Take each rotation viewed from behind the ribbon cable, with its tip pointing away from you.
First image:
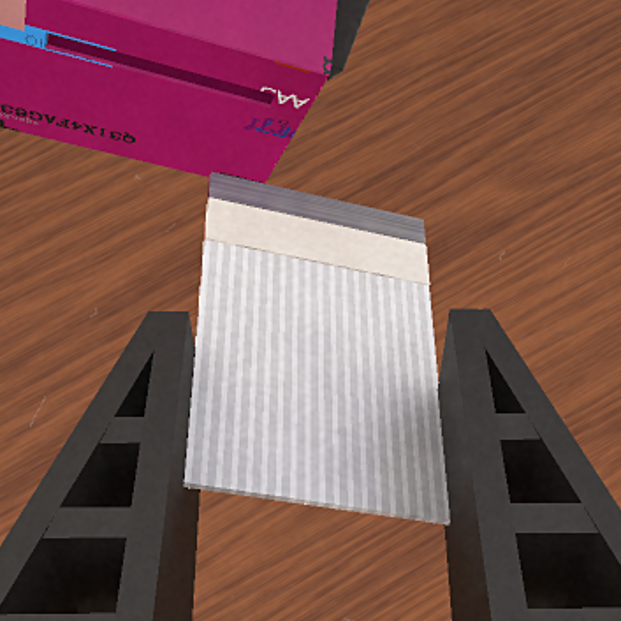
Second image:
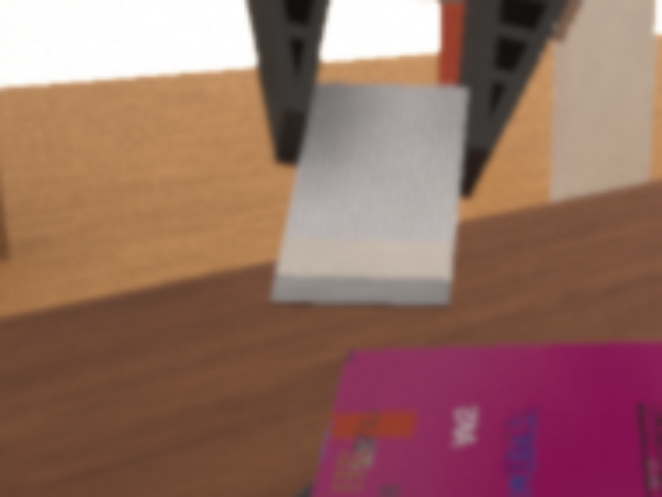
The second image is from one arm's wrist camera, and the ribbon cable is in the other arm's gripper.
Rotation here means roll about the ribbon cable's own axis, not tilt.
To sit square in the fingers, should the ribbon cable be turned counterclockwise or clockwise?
Counterclockwise
